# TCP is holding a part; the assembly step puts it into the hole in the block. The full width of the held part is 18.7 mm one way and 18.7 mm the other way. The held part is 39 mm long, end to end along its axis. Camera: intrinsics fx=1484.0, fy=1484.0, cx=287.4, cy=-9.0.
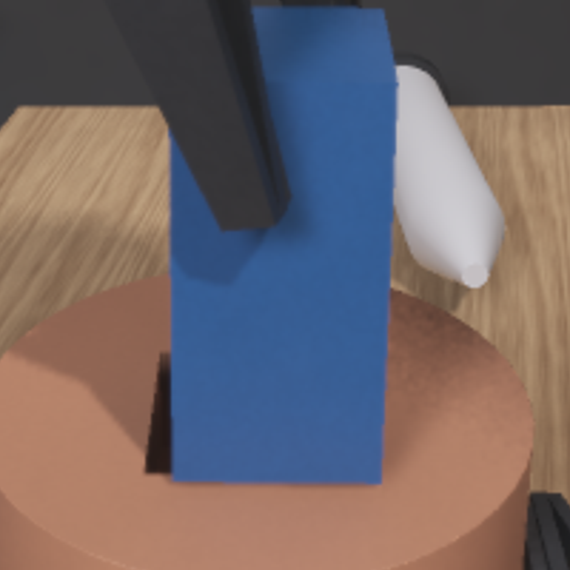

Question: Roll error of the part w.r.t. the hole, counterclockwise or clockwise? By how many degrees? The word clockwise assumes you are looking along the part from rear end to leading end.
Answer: 0 degrees
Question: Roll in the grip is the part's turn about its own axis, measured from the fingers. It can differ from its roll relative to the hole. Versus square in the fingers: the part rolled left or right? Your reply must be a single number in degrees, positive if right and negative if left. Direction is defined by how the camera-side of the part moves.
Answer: 17
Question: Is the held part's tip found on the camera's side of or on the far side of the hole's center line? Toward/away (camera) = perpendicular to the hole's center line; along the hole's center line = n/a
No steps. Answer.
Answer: camera's side
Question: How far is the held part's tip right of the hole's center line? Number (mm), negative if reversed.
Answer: 1.8
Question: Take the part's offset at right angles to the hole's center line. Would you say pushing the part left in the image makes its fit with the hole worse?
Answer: No
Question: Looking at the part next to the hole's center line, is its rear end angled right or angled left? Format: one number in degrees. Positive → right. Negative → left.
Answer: 0
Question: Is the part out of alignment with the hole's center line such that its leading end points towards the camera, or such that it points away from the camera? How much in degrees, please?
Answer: away, 1 degree
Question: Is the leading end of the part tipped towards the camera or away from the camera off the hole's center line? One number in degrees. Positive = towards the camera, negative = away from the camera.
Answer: -1
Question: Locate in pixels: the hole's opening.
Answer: (259, 410)
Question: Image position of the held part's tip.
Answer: (277, 421)
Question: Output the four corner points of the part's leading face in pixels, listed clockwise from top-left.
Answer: (185, 365), (369, 367), (381, 483), (172, 481)
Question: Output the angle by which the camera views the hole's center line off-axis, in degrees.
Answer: 57 degrees
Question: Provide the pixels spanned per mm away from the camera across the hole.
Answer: 5.9
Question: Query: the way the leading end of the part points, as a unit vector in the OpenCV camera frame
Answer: [-0.02, 0.95, 0.31]
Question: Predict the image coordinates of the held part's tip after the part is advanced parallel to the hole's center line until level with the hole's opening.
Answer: (276, 429)
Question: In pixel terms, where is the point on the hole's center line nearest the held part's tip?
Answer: (259, 403)
